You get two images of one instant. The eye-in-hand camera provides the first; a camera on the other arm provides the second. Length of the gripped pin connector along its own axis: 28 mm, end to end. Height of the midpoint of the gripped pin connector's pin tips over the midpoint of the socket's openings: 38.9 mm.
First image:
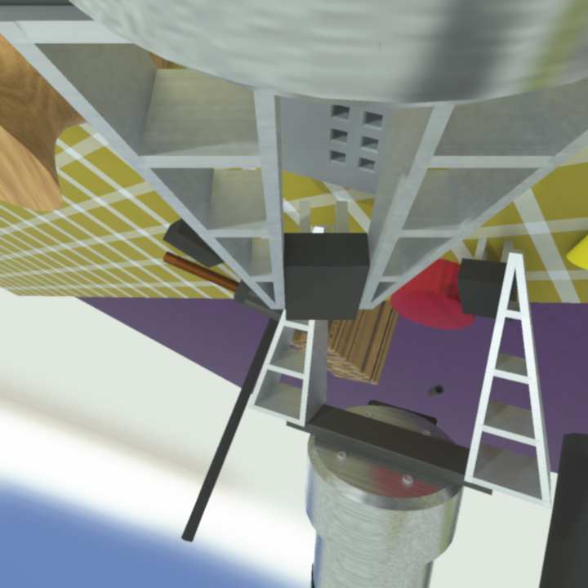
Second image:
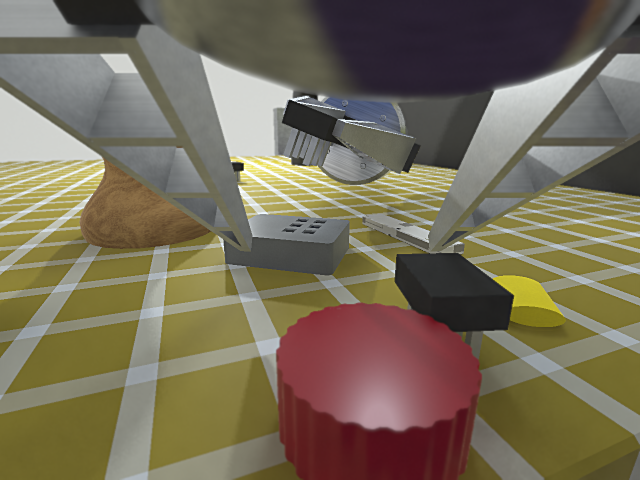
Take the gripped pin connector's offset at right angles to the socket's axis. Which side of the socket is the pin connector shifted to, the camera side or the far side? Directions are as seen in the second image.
The camera side, 1.0 mm.

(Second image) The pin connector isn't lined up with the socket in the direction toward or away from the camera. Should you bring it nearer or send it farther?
Farther

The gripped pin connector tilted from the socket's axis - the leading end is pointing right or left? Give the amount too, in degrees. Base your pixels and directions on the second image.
left, 20.6°
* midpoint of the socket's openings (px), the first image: (354, 140)
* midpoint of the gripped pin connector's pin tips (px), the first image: (321, 226)
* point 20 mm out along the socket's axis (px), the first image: (338, 182)
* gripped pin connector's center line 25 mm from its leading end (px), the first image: (323, 289)
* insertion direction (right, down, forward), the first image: [0.34, -0.87, 0.36]
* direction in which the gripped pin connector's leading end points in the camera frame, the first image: [0.00, -0.88, 0.47]
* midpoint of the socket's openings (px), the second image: (305, 225)
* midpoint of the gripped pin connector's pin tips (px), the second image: (304, 161)
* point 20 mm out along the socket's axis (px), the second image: (305, 193)
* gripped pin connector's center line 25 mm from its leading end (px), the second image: (319, 118)
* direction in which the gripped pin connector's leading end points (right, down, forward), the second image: [-0.36, 0.88, 0.30]
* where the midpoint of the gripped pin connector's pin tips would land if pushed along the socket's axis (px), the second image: (304, 226)
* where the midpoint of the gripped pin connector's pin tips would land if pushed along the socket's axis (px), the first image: (353, 142)

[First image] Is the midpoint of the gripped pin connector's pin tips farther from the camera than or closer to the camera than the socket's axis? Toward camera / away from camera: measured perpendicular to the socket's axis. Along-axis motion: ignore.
farther

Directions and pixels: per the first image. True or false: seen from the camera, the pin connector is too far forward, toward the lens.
False
